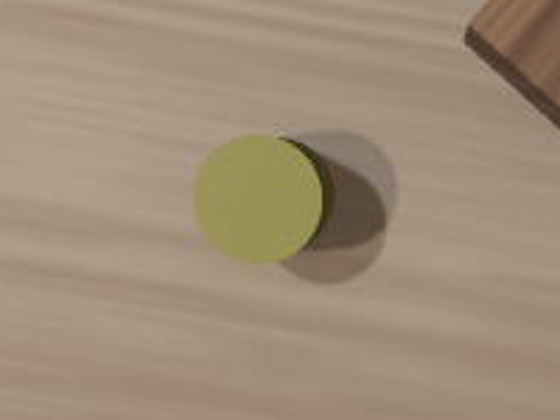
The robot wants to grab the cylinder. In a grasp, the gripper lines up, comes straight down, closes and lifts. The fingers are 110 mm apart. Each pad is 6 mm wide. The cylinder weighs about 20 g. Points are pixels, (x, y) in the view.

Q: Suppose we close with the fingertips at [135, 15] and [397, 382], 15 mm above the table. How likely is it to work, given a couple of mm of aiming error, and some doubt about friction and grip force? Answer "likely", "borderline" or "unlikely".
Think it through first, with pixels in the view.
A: Way in: clear.
The fingers overlap it by 18 mm from their tips.
Width at the pads: 29 mm
Once gripped, the pads press on it head-on.
Weight: about 20 g
Center of mass: [267, 197], 1 mm horizontally from the middle of where it's gripped
The pads can hold that.
Answer: likely
